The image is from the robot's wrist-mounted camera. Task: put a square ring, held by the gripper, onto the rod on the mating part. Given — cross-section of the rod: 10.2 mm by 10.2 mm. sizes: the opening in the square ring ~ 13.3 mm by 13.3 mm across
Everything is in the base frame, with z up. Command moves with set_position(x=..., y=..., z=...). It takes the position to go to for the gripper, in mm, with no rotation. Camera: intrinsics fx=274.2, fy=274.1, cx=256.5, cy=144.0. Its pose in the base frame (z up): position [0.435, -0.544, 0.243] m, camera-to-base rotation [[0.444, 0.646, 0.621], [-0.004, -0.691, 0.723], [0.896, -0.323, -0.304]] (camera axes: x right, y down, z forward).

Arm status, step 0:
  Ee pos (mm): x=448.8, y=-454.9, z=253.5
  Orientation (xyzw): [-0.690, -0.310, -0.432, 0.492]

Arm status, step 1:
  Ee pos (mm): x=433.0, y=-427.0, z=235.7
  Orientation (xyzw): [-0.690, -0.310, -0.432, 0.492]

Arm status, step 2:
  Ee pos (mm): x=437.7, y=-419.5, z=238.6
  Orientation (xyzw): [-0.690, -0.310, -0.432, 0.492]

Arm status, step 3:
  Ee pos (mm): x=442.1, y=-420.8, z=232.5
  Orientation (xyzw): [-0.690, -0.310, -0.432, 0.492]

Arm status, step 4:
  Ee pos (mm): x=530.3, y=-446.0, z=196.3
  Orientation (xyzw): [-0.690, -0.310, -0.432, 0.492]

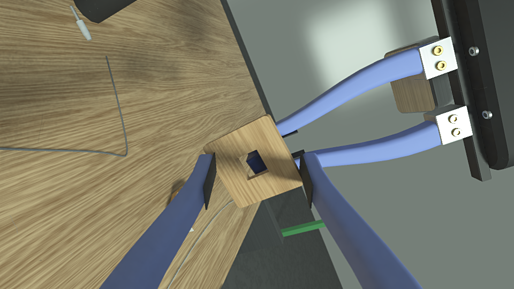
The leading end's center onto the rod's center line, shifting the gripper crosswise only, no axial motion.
set_position(x=533.6, y=-447.7, z=197.1)
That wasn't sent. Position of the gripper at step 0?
x=448.8, y=-454.9, z=253.5
